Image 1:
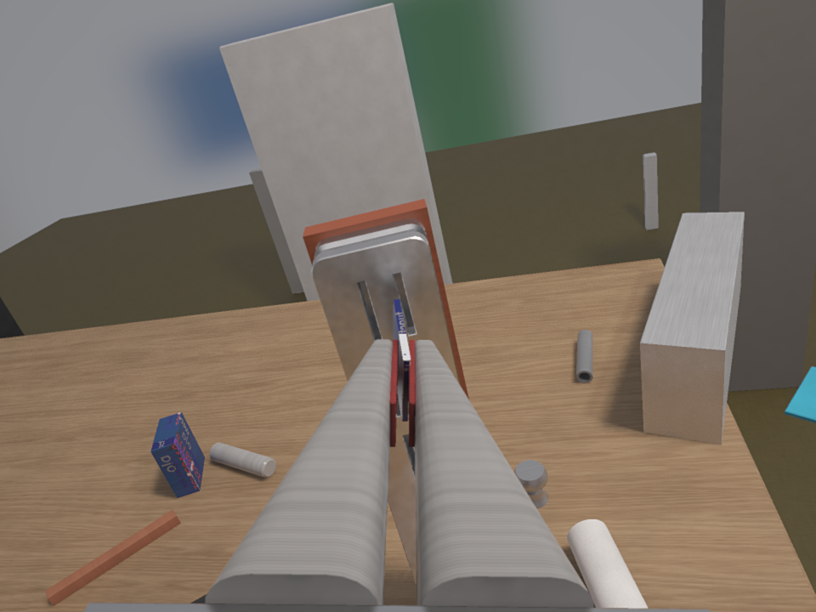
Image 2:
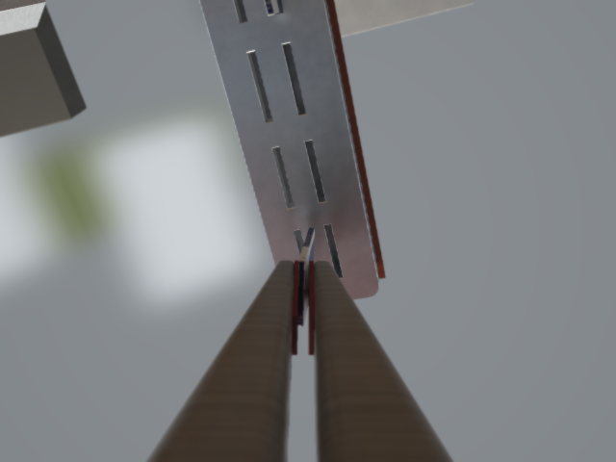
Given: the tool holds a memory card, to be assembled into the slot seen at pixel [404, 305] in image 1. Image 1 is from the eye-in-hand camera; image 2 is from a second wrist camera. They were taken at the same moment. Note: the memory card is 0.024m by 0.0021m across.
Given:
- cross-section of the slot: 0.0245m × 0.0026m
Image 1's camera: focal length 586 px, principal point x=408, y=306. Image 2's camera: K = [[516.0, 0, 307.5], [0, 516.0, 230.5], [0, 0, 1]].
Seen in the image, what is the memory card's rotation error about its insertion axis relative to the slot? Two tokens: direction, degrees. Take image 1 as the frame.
clockwise 14
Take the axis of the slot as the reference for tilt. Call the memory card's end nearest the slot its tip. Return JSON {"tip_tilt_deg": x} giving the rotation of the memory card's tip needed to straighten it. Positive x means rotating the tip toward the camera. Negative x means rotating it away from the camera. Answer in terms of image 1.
{"tip_tilt_deg": -6}
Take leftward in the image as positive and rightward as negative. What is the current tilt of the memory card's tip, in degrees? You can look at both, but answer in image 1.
2°
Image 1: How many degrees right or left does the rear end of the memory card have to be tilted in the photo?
2° left.
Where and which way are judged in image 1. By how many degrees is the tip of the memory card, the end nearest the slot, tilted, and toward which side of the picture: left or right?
2° to the left
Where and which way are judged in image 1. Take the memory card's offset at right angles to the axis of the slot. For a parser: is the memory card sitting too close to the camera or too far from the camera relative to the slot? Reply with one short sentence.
It is too far from the camera.
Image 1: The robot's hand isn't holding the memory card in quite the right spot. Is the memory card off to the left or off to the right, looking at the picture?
It's off to the left.
